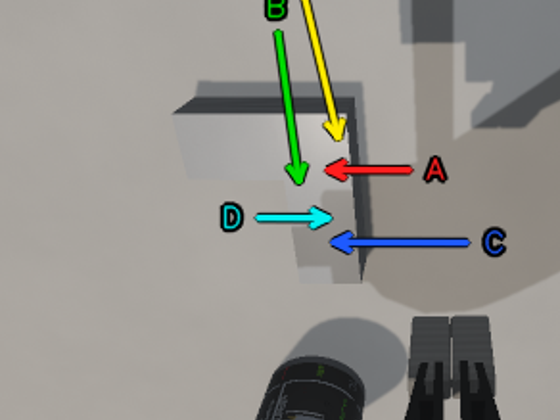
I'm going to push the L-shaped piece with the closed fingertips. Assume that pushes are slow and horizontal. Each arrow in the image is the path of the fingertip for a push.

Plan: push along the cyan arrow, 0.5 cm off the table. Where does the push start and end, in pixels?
From (258, 217) to (327, 218)

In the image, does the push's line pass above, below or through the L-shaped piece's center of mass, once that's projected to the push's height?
Below it

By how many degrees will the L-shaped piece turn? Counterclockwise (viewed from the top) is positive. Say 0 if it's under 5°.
26
